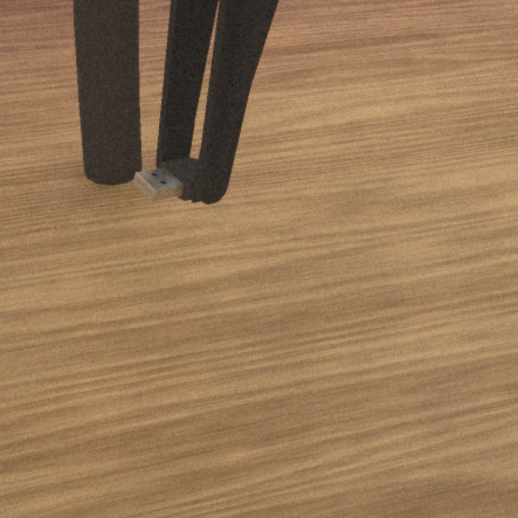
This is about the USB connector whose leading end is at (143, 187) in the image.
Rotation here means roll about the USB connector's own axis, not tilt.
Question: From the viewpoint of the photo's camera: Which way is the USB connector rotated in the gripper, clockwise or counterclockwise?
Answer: Clockwise
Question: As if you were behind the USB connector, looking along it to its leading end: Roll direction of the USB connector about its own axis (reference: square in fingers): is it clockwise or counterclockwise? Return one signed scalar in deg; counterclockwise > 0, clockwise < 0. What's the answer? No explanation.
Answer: 6
